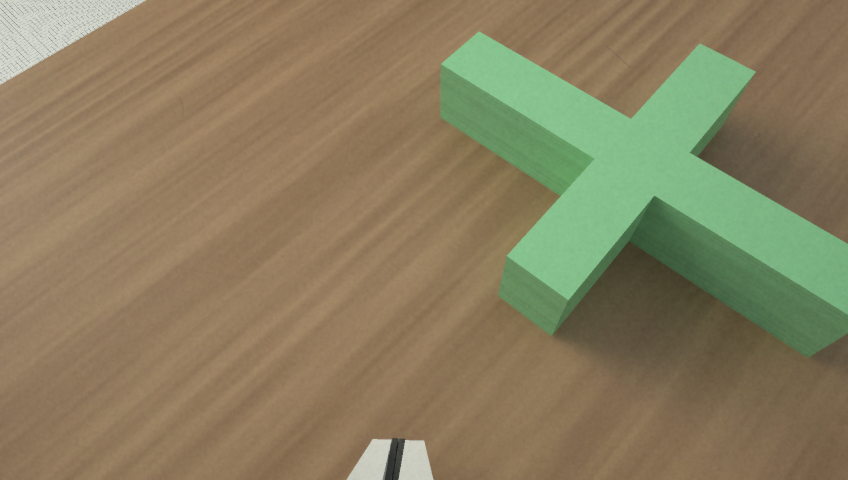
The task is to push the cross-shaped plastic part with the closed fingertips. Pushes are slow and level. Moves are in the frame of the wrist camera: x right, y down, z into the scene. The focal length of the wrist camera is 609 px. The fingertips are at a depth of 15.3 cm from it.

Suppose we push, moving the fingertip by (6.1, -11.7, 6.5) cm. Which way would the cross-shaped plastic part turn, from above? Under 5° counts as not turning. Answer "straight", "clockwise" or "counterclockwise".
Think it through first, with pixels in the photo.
The push goes from (398, 453) to (577, 63).
In the photo, it goes mostly up.
The center of mass is at (629, 181). Projected to the push's height, it's at (626, 189).
The push's line passes left of the center of mass.
Pushing up, left of the center of mass, turns it clockwise.
Answer: clockwise
